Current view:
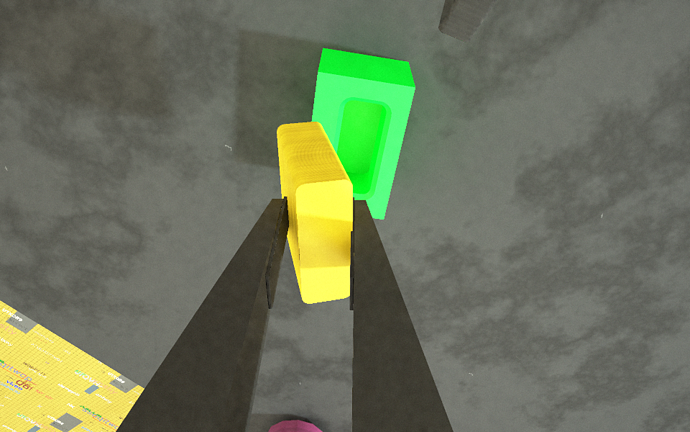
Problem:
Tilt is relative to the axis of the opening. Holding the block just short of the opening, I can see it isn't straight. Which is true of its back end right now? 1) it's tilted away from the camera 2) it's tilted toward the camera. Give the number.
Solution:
2
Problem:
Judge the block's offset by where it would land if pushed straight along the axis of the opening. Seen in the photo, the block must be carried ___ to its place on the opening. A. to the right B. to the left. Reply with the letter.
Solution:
A
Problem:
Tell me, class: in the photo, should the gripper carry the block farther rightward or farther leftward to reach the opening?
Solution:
It should carry it farther rightward.
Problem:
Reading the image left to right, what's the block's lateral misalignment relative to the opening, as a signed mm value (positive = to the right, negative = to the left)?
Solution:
-20 mm
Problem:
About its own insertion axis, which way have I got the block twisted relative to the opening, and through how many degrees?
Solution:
Counterclockwise, through 9 degrees.
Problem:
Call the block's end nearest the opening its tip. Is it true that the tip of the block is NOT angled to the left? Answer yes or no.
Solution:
no
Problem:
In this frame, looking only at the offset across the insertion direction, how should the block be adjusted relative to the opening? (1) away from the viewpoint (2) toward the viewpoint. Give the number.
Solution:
1
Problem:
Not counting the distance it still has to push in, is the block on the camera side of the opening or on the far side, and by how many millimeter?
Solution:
On the camera side, 6 mm.
